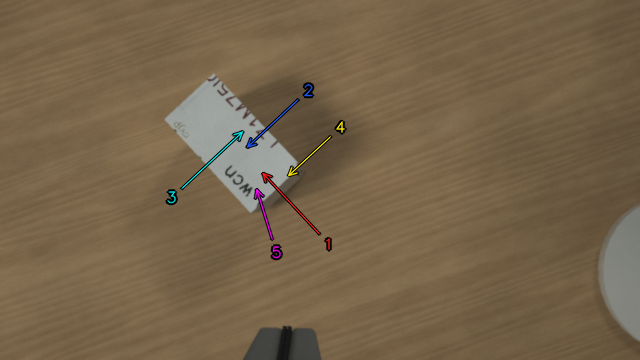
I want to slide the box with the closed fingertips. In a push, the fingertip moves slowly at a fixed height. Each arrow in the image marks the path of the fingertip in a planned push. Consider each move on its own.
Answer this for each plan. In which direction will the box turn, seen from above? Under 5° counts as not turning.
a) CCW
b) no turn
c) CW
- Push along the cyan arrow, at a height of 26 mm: c
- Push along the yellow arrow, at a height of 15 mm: c
